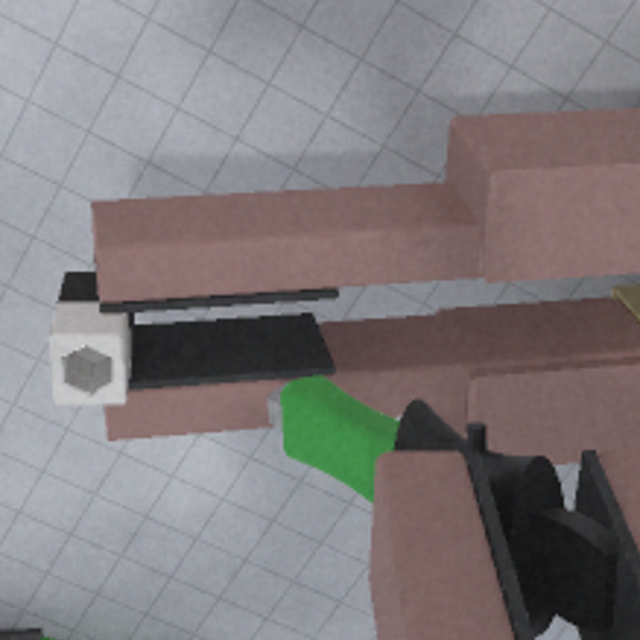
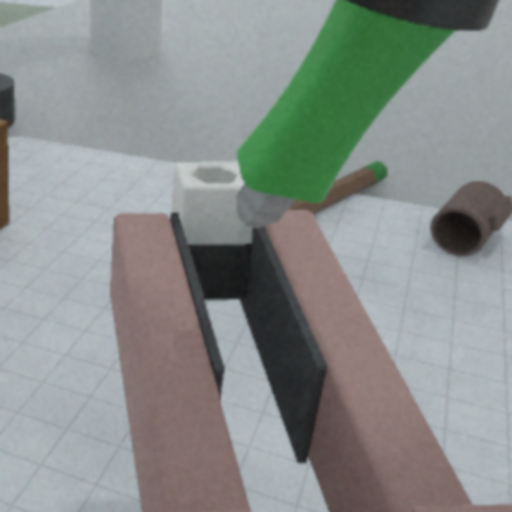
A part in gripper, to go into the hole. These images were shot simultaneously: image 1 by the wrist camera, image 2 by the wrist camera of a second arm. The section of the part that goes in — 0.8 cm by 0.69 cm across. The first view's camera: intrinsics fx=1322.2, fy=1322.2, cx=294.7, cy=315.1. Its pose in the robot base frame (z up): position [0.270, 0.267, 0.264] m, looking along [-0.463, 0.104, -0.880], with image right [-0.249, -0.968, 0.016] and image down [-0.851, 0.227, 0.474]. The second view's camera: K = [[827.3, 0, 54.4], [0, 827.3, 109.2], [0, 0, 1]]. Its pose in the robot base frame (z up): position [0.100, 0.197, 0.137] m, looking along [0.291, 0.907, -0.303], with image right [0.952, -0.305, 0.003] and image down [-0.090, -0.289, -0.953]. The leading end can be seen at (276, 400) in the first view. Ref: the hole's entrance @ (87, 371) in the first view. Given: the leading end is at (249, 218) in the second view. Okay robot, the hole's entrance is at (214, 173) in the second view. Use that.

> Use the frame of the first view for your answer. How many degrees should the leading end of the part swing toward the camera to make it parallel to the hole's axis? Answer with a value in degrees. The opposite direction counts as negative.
17

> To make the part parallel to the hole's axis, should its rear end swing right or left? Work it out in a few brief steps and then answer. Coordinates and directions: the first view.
Leading end at (276, 400)
50 mm back along its center line: (453, 499)
If it were straight, that would be at (288, 609)
The difference has a component of 157.2 px right
At about 7.8 px/mm, that's 157.2 / 7.8 = 20.2 mm
Its rear end leans asin(20.2 / 50) = 24° that way, so its leading end points left
=> left

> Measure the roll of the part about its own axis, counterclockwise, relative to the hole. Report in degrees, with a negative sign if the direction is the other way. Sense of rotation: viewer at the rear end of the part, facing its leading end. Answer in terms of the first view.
0

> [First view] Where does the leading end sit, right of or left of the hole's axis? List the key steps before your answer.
Leading end at (276, 400), hole at (87, 371)
Gap along the axis ≈ 6.1 mm
Pushed straight in, it lands at (275, 380)
Its miss has a component of 187.4 px right
Scale that way ≈ 6.15 px/mm
Offset = 187.4 / 6.15 = 30.5 mm
=> right

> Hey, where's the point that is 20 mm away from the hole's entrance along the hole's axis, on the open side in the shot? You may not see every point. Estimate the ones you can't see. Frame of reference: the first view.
(75, 440)

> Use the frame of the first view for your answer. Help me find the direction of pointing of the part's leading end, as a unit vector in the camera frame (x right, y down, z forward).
[-0.46, -0.20, 0.86]

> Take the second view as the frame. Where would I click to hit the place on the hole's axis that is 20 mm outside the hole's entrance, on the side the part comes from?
(221, 70)

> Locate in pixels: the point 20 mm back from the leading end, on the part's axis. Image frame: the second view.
(312, 128)

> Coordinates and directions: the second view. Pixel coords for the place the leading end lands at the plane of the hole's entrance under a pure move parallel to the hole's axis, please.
(245, 254)
